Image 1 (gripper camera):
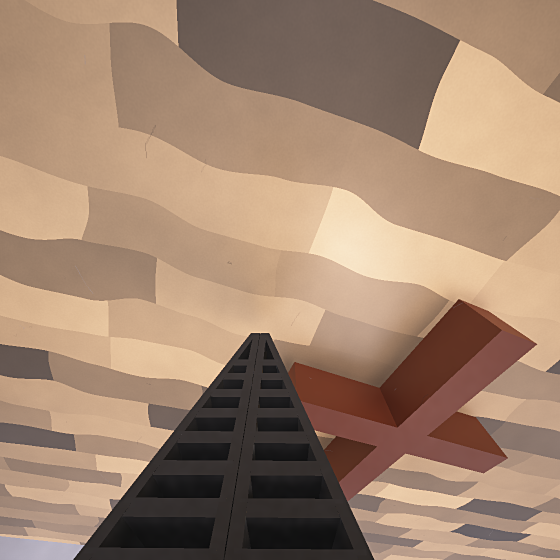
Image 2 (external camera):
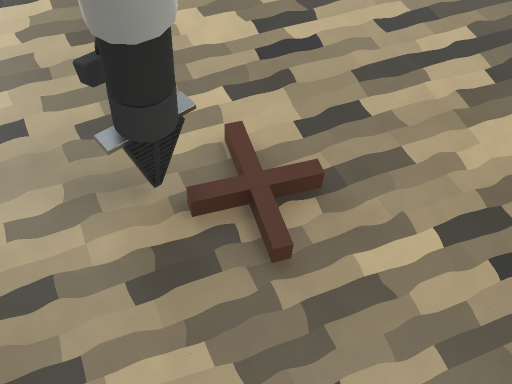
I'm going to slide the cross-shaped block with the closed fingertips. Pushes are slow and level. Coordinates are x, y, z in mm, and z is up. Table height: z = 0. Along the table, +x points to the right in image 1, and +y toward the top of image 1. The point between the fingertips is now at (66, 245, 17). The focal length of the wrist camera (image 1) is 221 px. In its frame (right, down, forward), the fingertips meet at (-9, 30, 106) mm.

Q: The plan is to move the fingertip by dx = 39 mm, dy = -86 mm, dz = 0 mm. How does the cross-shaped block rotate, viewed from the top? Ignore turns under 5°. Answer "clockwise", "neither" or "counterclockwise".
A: counterclockwise
